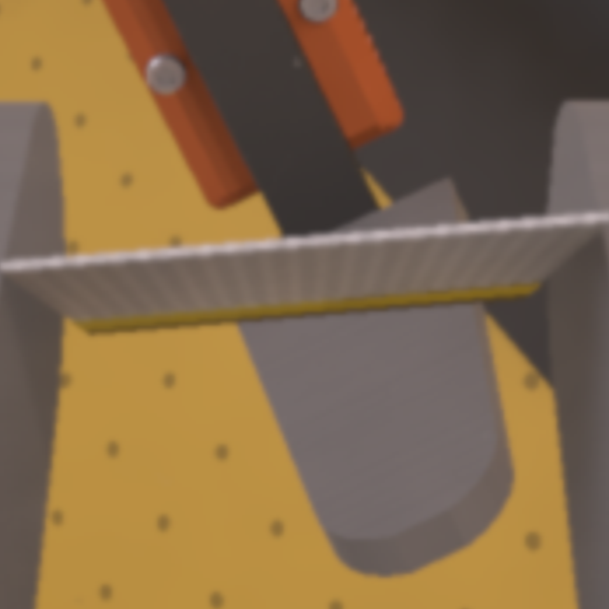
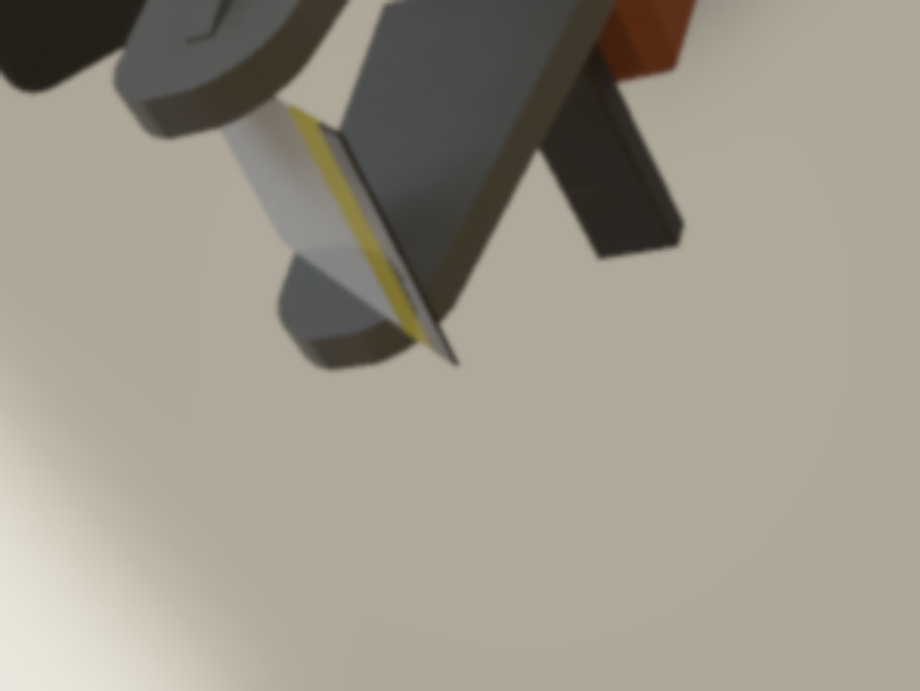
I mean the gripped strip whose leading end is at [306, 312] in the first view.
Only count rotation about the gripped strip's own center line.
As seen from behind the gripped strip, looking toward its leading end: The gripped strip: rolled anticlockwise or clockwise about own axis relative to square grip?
anticlockwise
